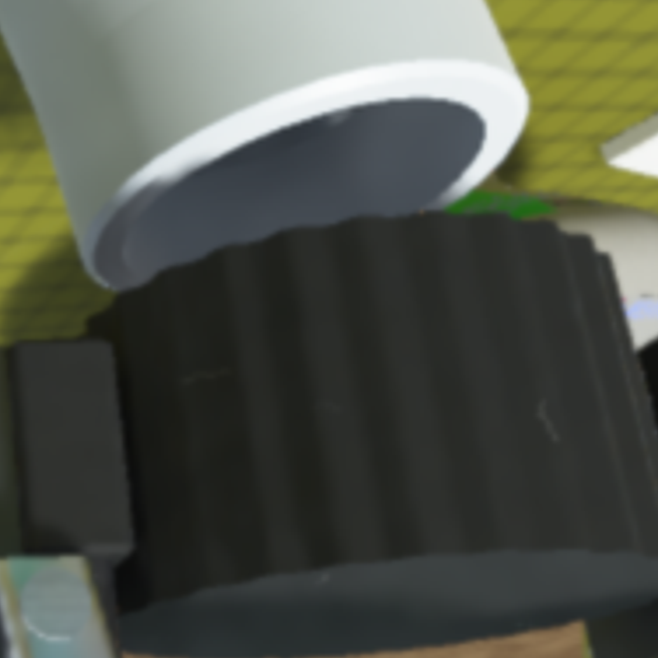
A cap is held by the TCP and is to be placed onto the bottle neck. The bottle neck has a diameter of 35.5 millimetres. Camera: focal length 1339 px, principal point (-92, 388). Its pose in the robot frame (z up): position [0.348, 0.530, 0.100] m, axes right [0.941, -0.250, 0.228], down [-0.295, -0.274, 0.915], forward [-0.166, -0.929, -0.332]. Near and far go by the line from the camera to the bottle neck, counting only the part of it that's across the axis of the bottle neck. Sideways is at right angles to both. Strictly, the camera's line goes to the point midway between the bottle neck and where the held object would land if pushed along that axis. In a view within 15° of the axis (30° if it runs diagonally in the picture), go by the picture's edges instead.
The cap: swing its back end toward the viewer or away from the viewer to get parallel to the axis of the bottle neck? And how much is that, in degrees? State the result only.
Away, 4.5°
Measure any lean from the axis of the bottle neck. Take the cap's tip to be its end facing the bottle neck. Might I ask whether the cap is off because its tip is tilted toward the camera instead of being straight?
No
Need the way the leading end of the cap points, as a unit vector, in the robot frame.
[0.17, -0.05, -0.98]
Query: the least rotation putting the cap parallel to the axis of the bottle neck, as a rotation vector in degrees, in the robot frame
[3, 10, 0]
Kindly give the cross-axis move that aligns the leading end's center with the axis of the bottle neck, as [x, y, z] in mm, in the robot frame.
[0.9, 3.5, 0.0]
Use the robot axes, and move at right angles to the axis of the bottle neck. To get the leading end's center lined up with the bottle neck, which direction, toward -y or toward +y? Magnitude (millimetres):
+y, 3.5 mm
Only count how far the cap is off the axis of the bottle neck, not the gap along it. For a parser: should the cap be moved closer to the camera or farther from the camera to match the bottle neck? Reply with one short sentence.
It should be moved closer to the camera.
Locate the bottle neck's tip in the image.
(300, 202)
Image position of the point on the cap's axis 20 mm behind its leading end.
(371, 580)
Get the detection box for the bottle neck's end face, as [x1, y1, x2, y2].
[92, 75, 520, 299]
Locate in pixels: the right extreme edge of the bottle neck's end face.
(520, 118)
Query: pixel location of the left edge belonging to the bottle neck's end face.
(100, 278)
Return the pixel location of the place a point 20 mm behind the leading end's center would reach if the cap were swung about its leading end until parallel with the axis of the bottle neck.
(417, 574)
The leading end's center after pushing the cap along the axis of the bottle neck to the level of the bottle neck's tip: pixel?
(288, 223)
